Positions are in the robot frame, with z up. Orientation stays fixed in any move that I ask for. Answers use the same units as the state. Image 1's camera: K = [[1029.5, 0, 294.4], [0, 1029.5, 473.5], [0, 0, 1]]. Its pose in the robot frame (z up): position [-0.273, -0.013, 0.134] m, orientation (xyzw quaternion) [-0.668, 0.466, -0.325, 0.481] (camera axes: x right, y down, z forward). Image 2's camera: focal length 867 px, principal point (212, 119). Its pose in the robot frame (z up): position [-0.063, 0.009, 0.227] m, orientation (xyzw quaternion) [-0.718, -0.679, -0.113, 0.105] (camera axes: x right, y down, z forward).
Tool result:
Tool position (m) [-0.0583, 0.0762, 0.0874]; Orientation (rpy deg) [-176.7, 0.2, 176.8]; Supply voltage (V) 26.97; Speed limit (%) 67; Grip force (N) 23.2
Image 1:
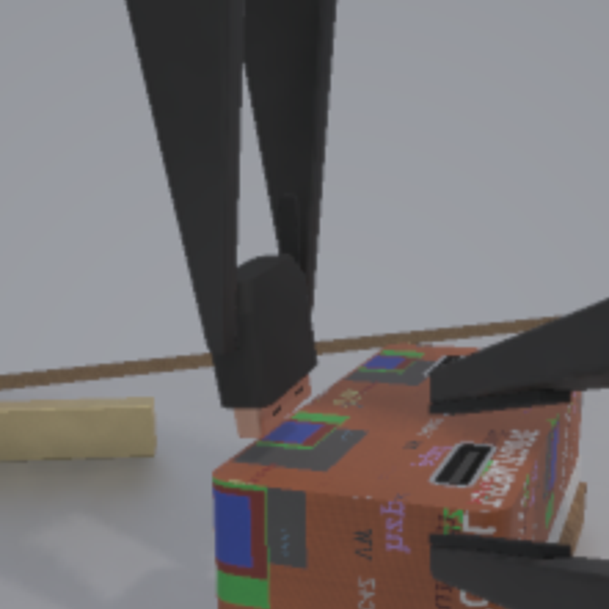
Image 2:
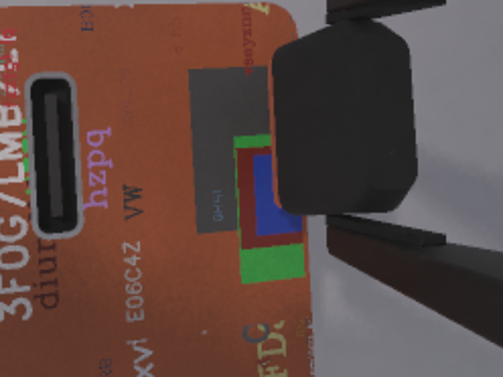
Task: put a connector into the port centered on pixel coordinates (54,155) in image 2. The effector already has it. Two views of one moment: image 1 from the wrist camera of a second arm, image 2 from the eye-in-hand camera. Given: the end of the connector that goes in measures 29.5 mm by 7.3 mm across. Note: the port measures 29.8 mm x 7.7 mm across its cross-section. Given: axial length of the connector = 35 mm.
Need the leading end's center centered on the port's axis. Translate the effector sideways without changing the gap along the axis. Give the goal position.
[-0.0566, 0.0314, 0.0874]
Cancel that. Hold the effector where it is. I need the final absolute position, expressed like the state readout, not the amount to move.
[-0.0583, 0.0762, 0.0874]
